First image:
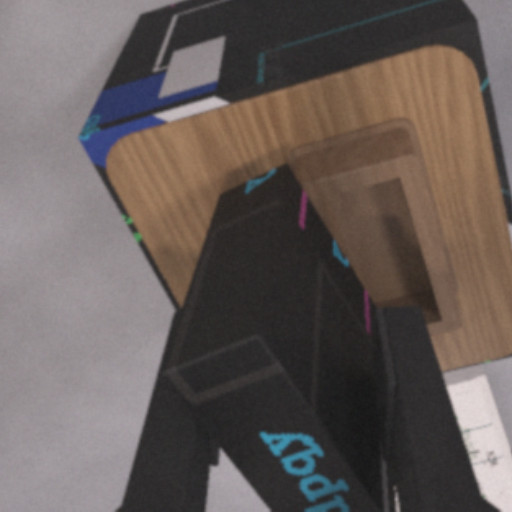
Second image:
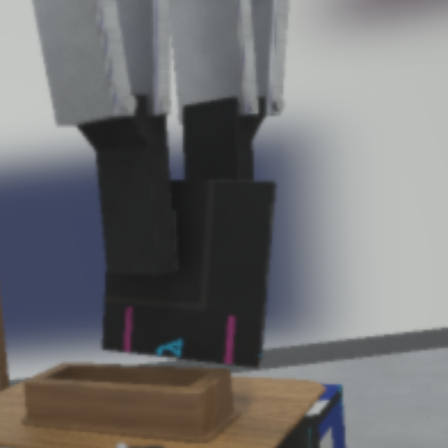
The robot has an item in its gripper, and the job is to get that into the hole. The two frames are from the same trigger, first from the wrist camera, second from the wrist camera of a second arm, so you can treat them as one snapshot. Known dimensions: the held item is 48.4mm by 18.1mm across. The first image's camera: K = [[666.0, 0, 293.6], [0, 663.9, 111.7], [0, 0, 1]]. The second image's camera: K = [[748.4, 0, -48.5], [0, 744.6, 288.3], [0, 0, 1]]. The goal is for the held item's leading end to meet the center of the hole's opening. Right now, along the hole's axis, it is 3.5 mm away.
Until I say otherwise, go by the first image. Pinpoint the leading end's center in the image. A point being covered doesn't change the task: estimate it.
(303, 255)
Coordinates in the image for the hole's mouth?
(385, 263)
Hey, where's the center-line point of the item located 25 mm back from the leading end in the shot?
(296, 325)
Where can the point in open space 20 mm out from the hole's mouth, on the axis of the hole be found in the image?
(398, 323)
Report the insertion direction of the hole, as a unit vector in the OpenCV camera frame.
[-0.02, -0.49, 0.87]
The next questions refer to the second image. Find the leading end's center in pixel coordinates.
(181, 353)
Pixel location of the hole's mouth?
(123, 375)
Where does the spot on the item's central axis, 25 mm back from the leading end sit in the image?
(186, 278)
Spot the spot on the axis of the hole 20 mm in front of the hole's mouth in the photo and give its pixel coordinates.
(118, 314)
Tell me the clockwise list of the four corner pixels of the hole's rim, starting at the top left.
(41, 378), (70, 365), (210, 371), (188, 387)
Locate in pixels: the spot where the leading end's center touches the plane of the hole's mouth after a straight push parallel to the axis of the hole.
(182, 364)
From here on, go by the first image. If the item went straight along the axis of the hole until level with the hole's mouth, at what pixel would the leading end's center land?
(302, 245)
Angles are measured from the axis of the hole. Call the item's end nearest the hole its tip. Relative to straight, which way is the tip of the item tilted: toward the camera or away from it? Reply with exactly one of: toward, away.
away
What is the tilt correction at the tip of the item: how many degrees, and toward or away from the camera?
6.5° toward the camera
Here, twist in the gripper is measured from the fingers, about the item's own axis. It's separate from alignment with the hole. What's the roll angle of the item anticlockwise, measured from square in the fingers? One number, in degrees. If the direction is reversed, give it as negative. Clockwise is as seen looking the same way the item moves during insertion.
28.0
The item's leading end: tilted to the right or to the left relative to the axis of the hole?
right
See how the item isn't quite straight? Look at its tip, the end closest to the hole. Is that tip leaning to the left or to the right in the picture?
Right
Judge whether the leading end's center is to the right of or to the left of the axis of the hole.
left
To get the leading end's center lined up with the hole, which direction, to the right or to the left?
right
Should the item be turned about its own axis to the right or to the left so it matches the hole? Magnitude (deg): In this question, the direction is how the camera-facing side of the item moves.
11.6 degrees right
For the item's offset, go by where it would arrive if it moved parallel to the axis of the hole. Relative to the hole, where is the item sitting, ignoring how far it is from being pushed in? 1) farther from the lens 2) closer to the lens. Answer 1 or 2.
2
